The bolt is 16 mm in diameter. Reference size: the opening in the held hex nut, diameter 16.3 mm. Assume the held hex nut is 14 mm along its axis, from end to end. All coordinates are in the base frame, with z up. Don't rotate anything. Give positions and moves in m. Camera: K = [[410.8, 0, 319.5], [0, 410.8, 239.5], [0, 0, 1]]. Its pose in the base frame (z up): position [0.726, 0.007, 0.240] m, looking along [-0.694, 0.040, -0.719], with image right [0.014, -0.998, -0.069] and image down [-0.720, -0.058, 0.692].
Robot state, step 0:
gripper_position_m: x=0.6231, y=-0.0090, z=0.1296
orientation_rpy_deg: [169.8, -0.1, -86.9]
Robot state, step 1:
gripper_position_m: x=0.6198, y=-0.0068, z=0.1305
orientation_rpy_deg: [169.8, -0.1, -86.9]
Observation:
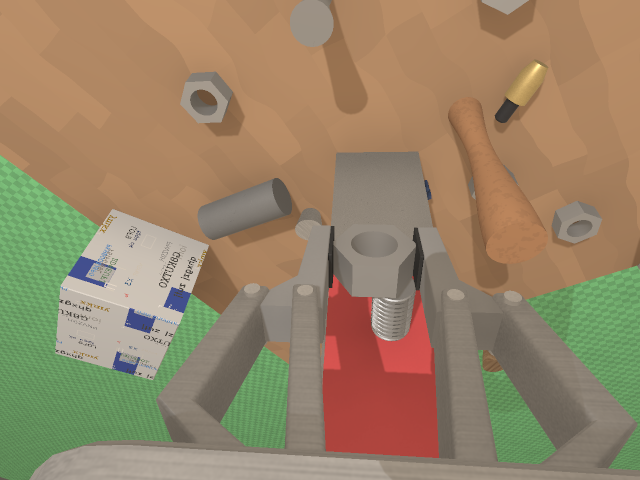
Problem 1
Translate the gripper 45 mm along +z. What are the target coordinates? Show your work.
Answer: Now at x=0.6198, y=-0.0068, z=0.1305
Move by x=0.0000, y=0.0000, z=0.0450
x: 0.6198 + 0.0000 = 0.6198
y: -0.0068 + 0.0000 = -0.0068
z: 0.1305 + 0.0450 = 0.1755
Answer: x=0.6198, y=-0.0068, z=0.1755
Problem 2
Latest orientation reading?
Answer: [169.8, -0.1, -86.9]
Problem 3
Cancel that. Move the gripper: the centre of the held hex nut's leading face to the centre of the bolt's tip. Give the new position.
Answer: x=0.6179, y=-0.0149, z=0.1329
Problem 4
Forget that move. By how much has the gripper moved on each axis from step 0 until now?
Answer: x=-0.0033, y=0.0022, z=0.0009
